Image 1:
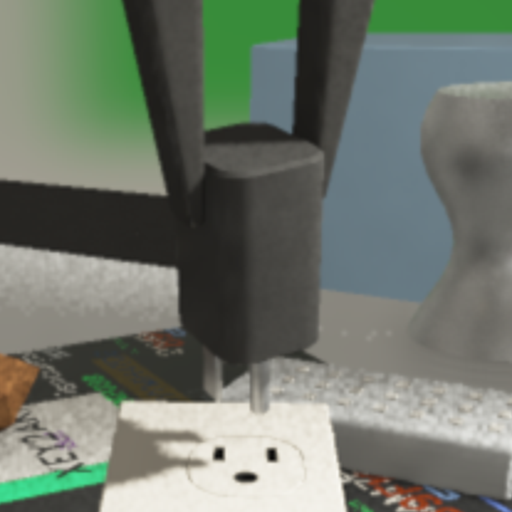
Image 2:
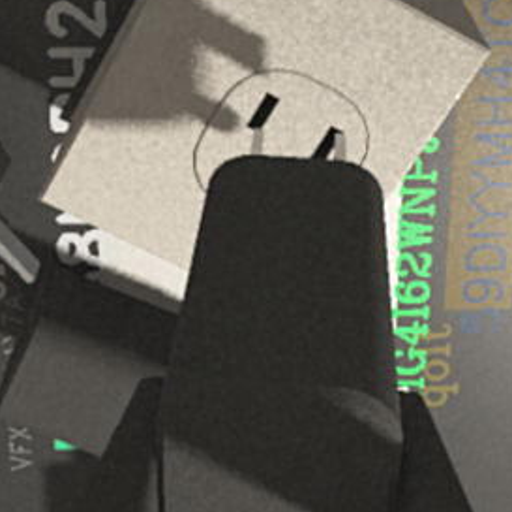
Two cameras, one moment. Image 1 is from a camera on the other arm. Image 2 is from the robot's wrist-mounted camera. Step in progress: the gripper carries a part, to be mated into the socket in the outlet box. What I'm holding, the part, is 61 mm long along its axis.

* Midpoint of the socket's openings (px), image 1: [245, 465]
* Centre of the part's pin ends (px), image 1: [247, 399]
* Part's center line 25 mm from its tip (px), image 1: [246, 302]
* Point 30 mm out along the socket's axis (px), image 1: [248, 348]
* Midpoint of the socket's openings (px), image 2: [280, 152]
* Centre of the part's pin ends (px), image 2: [297, 175]
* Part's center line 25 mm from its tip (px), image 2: [290, 277]
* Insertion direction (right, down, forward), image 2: [0.01, -0.33, 0.94]
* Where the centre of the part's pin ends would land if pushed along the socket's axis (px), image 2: [294, 131]
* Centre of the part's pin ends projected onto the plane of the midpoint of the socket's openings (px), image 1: [246, 455]
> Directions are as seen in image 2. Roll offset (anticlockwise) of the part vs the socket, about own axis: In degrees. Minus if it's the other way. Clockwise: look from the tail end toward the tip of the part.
+28
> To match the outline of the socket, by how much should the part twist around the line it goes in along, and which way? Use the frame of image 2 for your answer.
Clockwise, 28°.
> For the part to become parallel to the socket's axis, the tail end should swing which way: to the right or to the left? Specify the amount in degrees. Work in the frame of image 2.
4° right
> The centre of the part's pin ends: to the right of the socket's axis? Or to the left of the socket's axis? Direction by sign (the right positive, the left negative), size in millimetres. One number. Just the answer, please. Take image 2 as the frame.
+2.7
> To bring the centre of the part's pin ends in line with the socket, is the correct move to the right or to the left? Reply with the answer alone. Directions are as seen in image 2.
Left
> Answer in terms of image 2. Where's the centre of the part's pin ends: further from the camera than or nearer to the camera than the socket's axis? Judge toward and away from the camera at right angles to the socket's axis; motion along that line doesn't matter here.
Nearer
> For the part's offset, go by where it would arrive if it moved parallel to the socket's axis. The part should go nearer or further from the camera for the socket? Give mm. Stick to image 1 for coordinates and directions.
Nearer, 4.7 mm.
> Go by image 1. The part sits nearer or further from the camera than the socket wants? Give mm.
Further, 4.7 mm.
